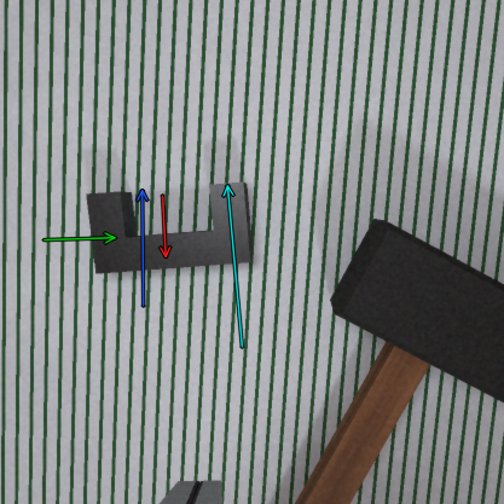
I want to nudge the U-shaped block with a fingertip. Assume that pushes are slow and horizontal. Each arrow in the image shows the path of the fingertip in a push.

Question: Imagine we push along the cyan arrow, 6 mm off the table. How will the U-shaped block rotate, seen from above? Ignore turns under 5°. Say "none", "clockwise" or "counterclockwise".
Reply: counterclockwise
